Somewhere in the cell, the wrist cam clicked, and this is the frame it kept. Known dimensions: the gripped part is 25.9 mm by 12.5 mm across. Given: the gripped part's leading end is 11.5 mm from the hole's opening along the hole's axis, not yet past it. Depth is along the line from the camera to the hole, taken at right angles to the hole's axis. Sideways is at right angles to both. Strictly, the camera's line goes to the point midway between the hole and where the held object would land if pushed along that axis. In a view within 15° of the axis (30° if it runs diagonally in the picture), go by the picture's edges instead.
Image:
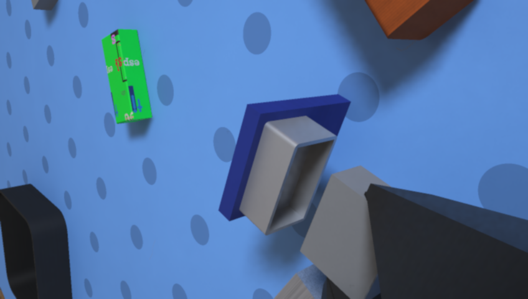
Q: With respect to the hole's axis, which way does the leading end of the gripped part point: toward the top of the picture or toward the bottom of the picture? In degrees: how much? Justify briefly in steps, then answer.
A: Leading end at [329, 208]
10 mm back along its center line: [357, 231]
If it were straight, that would be at [357, 231]
The difference has a component of 0.3 px toward the bottom of the picture
At about 3.87 px/mm, that's 0.3 / 3.87 = 0.1 mm
Its back end leans asin(0.1 / 10) = 1° that way, so its leading end points toward the top of the picture
So: up, 1°

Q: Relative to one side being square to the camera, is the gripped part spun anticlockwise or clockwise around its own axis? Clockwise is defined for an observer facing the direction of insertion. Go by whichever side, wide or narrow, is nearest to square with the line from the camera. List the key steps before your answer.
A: Across its leading end, its midline runs from [313, 243] to [346, 169]
Square to the camera, that would run from [299, 245] to [359, 171]
So it's rolled about 35° anticlockwise
So: anticlockwise

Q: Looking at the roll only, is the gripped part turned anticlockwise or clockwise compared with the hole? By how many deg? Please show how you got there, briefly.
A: Across its leading end, its midline runs from [313, 243] to [346, 169]
Matched to the hole, that would run from [313, 243] to [346, 169]
So it's rolled about 0°
So: 0°

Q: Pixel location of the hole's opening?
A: [300, 186]

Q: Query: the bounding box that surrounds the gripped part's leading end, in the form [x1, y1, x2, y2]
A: [299, 164, 360, 250]

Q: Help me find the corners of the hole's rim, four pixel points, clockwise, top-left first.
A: [297, 147], [334, 139], [303, 218], [268, 232]

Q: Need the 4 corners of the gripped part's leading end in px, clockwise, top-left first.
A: [331, 173], [360, 164], [327, 237], [299, 250]

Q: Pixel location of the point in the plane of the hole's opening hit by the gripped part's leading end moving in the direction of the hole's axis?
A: [299, 184]
